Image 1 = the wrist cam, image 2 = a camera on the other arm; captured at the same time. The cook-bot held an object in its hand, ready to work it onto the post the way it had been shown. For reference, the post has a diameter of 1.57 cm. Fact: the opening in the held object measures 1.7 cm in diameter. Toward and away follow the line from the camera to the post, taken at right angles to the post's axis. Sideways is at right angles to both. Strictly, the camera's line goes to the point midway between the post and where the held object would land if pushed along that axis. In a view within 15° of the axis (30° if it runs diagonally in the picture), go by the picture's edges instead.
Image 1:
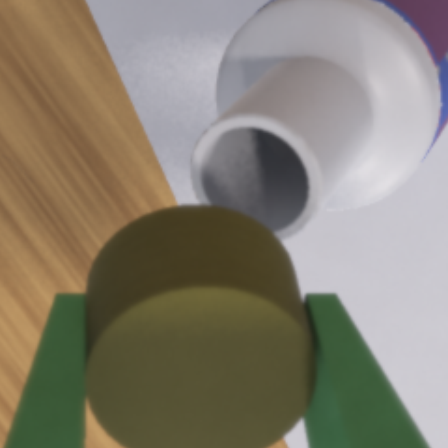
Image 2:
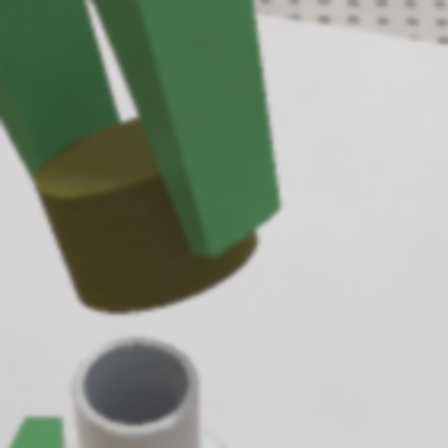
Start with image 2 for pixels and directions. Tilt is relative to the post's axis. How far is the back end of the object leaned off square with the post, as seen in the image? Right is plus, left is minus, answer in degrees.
-16°
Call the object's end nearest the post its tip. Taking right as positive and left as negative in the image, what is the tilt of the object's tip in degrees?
16°
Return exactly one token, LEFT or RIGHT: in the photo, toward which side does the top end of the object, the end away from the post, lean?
LEFT
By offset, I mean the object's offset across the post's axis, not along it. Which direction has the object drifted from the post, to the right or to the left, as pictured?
It has drifted to the right.
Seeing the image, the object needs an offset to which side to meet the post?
The left
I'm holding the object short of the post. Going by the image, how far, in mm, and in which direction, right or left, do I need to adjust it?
4.4 mm, left
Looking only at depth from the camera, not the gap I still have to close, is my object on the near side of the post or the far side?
It's on the far side.
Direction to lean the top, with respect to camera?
Toward the camera.
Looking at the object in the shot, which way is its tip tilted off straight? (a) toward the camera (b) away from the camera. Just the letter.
a
